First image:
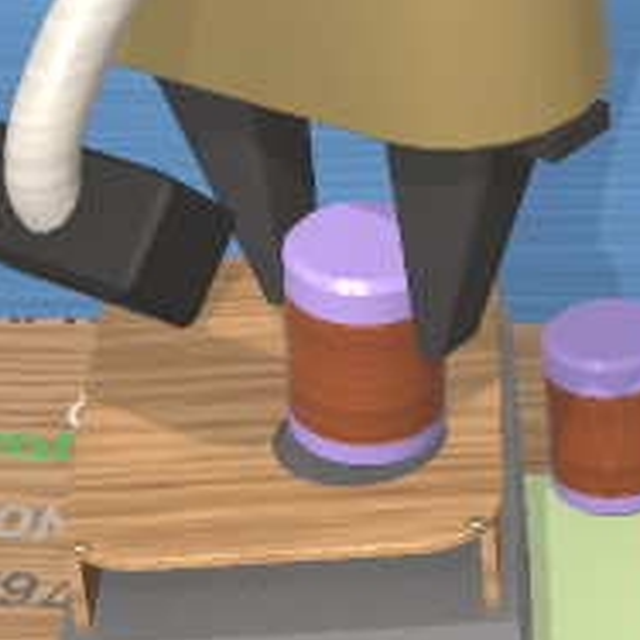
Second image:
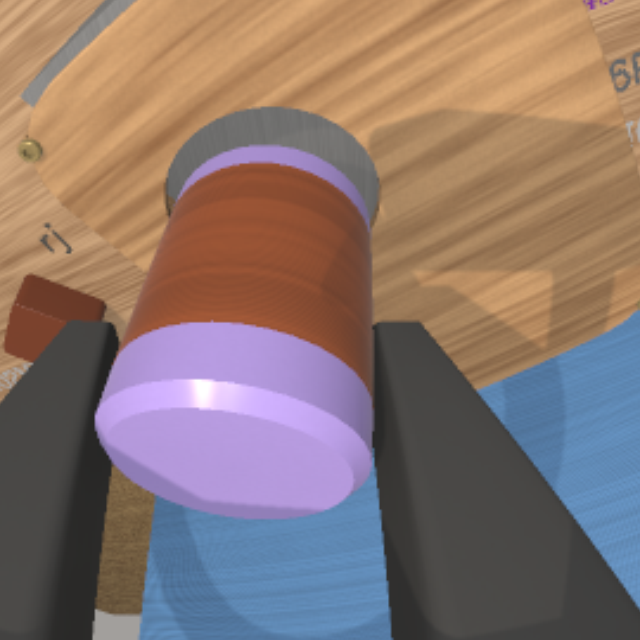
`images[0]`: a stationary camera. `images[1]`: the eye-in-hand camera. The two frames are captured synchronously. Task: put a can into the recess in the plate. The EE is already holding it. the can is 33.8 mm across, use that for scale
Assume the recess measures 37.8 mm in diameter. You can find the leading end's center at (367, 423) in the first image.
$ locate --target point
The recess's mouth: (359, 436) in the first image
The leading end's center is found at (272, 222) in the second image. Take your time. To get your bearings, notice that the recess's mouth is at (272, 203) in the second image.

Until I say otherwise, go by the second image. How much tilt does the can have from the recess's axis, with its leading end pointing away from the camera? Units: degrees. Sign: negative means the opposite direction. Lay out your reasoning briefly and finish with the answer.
If it were straight, the can would be seen about 39° from end-on
It's seen about 39° from end-on
Its back end leans 39 - 39 = 0°
Final answer: 0
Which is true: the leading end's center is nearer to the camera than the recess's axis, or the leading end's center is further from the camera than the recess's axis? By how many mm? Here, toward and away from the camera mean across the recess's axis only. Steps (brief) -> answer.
The second image: leading end at (272, 222), recess at (272, 203)
The first image: leading end at (367, 423), recess at (359, 436)
Let g be the gap along the axis, d the offset away from the second image's camera, and s the offset to the right in the second image
s ≈ 0.1 mm
In the second image it looks 3.3 mm out along the axis: 0.6 g + 0.8 d = 3.3
In the first image it looks 2.6 mm out along the axis: 0.84 g + 0.4 d + 0.37 s = 2.6
Solving: g = 1.7 mm, d = 2.9 mm
Final answer: Further, 2.9 mm
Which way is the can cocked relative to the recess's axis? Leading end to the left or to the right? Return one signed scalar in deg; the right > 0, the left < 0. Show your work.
Leading end at (272, 222)
30 mm back along its center line: (248, 360)
If it were straight, that would be at (271, 362)
The difference has a component of 23.4 px to the left
At about 7.35 px/mm, that's 23.4 / 7.35 = 3.2 mm
Its back end leans asin(3.2 / 30) = 6° that way, so its leading end points to the right
Final answer: 6
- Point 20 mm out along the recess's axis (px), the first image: (351, 357)
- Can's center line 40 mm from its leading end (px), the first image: (364, 268)
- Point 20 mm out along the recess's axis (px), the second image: (271, 286)
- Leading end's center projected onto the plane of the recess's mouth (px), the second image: (272, 216)
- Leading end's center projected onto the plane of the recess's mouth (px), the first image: (367, 430)
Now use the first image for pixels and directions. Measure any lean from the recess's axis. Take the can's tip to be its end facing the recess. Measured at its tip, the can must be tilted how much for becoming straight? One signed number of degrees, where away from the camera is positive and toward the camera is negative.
-4°
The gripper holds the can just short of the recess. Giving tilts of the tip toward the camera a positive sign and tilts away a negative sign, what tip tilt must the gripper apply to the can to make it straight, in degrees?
+4°
